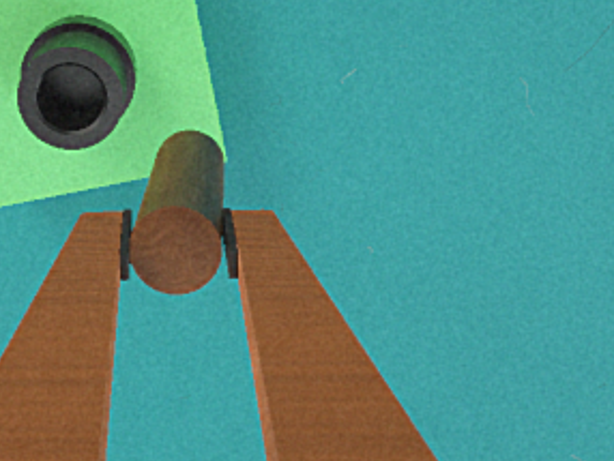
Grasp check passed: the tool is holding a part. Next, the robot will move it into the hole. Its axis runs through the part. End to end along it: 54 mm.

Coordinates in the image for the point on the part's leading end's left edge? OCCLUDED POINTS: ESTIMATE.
(155, 157)

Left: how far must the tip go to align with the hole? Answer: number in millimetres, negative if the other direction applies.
+27

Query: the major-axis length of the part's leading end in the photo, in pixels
69 px

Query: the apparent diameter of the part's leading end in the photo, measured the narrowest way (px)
67 px

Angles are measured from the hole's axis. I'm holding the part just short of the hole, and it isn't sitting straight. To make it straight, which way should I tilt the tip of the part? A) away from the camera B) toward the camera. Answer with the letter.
B

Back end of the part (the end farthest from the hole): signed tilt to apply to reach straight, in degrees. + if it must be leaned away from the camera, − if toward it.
4°

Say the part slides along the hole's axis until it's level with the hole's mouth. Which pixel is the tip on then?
(188, 126)

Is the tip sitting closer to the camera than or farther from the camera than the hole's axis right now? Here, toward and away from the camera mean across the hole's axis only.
Farther

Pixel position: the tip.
(190, 163)

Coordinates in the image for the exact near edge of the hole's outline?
(74, 66)

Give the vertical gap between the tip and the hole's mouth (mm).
27 mm

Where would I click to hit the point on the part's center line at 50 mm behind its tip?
(176, 242)

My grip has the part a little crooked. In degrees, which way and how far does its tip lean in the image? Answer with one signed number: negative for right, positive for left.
-4°

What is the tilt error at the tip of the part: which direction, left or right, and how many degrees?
Right, 4°

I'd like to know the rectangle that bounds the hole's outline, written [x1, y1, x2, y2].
[36, 66, 104, 131]

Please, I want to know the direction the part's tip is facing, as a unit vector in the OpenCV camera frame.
[0.06, -0.23, 0.97]

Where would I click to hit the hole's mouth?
(70, 99)
